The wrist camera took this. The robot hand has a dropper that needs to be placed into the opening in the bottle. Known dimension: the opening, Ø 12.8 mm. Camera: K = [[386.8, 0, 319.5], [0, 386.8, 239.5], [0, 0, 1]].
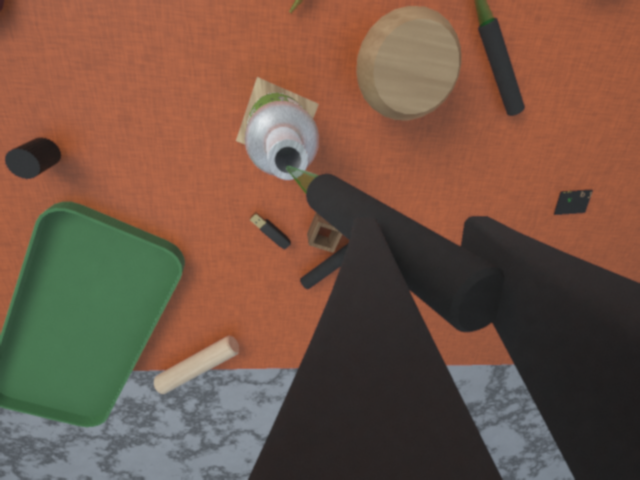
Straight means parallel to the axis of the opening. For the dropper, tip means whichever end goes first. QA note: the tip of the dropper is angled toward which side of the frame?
Left
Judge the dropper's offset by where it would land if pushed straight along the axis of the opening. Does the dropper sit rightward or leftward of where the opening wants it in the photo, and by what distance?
Leftward, 1 mm
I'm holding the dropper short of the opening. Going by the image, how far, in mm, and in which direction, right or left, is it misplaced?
1 mm, left
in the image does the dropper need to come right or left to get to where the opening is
right
